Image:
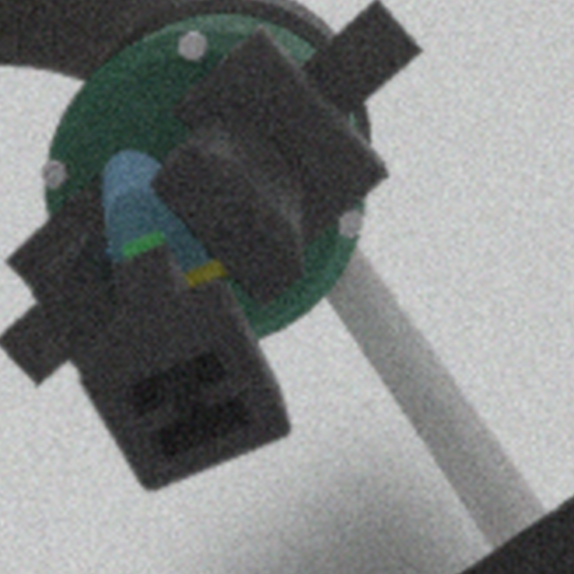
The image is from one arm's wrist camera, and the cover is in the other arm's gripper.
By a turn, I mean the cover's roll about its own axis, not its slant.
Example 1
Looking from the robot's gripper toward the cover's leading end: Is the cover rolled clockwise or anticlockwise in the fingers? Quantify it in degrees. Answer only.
Anticlockwise, 18°
